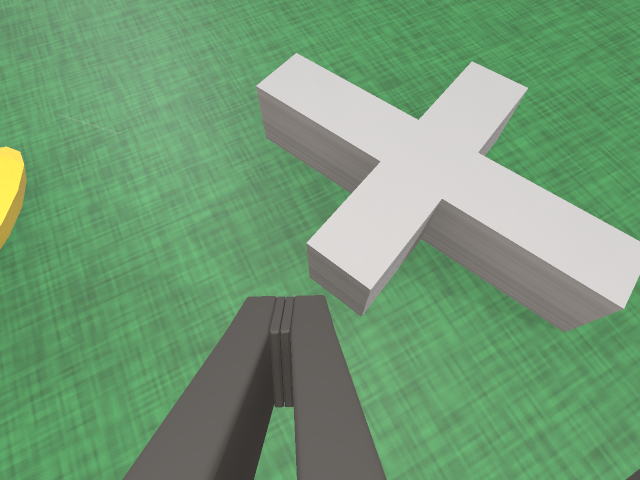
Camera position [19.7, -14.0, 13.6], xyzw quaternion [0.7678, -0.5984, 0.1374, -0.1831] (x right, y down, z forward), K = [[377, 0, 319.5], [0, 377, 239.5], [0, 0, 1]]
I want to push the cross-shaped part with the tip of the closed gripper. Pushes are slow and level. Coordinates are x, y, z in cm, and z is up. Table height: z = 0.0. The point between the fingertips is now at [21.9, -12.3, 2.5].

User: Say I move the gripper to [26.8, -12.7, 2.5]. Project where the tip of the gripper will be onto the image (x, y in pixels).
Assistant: [338, 196]

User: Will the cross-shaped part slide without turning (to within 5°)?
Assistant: No.
